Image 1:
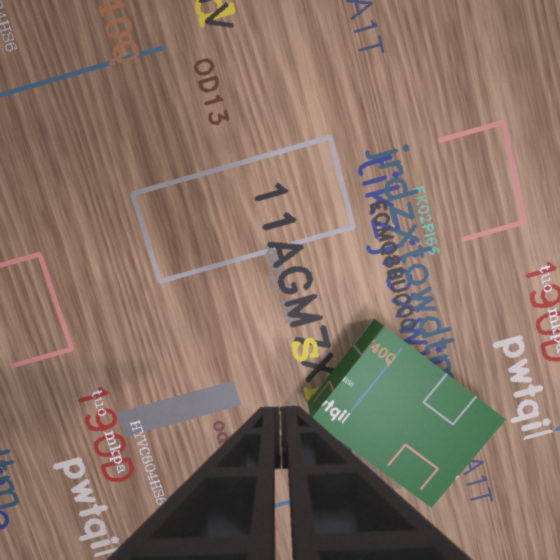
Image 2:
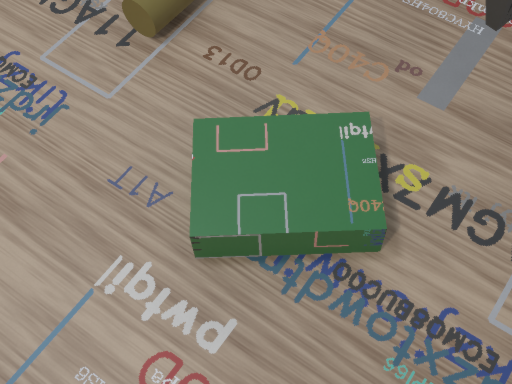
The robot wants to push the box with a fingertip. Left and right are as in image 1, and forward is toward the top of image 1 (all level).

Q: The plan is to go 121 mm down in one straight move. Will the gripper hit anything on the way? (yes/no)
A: yes
